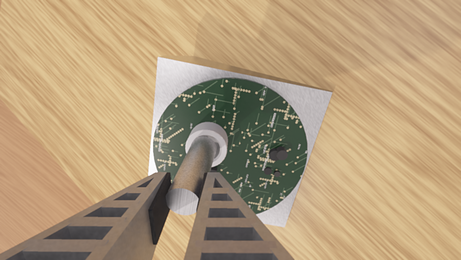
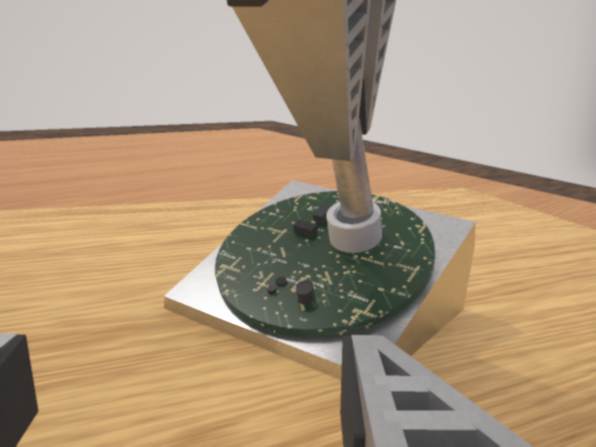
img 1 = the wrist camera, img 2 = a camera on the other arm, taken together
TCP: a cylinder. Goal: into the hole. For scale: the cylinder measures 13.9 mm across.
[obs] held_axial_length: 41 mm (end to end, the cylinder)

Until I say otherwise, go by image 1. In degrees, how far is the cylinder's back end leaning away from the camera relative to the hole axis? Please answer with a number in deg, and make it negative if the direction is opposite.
7
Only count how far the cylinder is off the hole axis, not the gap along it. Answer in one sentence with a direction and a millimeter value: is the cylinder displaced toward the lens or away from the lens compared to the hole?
It is displaced 1 mm toward the lens.
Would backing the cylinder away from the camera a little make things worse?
No
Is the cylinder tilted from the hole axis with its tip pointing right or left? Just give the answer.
right
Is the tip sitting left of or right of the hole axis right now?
left
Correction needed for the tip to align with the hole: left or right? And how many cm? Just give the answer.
right, 0.1 cm
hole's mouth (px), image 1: (206, 149)
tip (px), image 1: (204, 147)
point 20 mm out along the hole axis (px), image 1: (200, 168)
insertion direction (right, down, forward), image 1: [0.03, -0.36, 0.93]
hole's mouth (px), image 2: (353, 212)
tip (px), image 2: (357, 209)
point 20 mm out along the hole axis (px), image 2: (349, 172)
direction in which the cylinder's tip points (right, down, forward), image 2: [0.20, 0.86, 0.47]
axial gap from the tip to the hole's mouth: 0.1 cm
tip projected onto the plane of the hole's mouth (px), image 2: (357, 211)
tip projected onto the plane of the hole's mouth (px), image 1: (204, 146)
